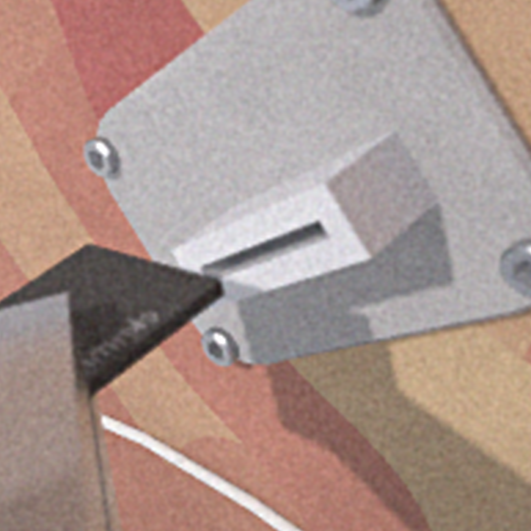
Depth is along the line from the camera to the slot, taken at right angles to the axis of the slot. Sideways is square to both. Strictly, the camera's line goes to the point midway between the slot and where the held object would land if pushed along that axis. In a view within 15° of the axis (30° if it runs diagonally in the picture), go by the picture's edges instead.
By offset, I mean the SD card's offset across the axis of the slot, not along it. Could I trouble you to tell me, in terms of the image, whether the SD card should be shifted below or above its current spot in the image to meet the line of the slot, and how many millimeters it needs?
Below, 6.6 mm
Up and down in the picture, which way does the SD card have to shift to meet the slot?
Down
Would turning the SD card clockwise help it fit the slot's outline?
No.
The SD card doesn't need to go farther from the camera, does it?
No, it doesn't.
